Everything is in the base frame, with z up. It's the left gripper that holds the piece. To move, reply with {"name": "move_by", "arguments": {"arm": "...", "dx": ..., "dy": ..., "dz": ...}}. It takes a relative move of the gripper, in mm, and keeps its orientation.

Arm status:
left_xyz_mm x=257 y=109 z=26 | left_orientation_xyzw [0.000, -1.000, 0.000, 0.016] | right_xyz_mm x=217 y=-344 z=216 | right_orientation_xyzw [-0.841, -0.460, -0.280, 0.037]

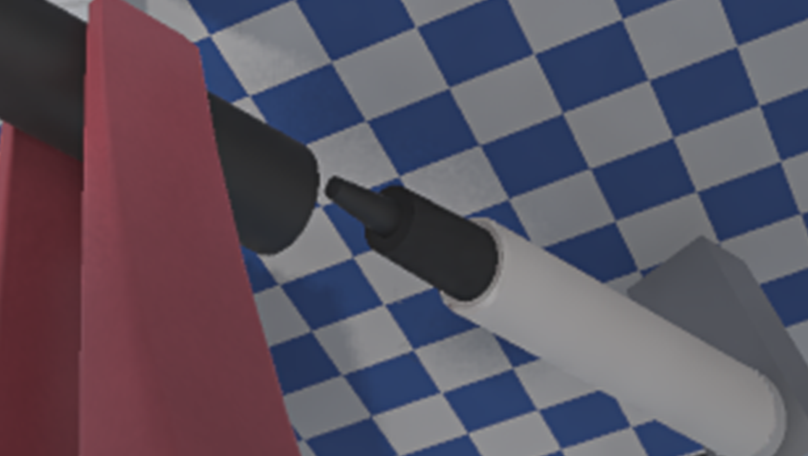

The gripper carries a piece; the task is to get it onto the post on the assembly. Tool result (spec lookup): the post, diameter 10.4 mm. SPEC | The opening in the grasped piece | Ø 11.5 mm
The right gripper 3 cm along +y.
{"name": "move_by", "arguments": {"arm": "right", "dx": 0, "dy": 30, "dz": 0}}
